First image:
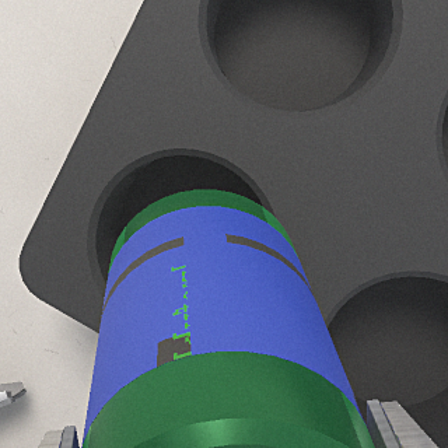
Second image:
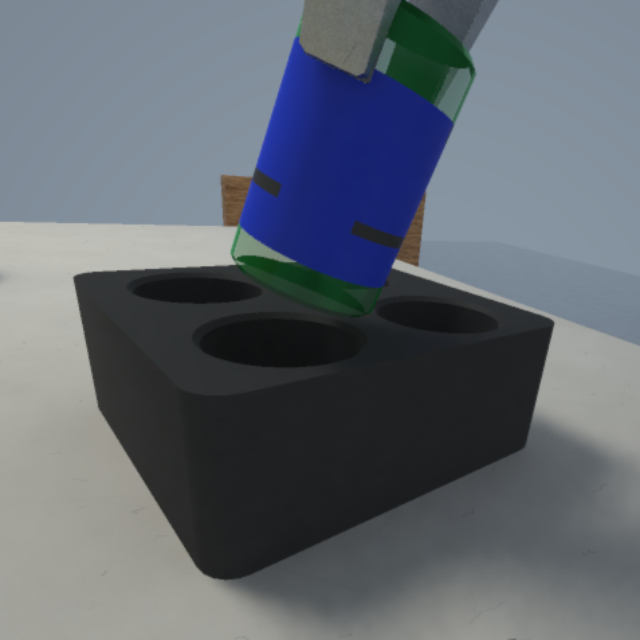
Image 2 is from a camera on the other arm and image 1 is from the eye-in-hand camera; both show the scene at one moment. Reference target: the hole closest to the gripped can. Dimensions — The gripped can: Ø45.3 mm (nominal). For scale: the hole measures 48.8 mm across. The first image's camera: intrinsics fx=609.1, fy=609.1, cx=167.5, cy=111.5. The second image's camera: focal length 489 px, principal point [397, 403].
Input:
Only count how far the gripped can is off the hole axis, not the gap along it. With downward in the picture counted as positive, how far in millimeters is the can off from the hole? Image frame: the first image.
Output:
+2.6 mm
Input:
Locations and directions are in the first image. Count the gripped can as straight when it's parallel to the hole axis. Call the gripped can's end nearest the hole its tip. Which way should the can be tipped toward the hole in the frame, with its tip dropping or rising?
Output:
dropping
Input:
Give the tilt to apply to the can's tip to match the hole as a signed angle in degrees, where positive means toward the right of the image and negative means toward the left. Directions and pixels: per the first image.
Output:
+8°
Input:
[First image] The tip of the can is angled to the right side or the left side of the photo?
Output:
It is angled to the left side.
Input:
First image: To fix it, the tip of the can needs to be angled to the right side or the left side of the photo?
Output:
It needs to be angled to the right side.
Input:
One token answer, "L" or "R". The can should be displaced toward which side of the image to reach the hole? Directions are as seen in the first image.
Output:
L
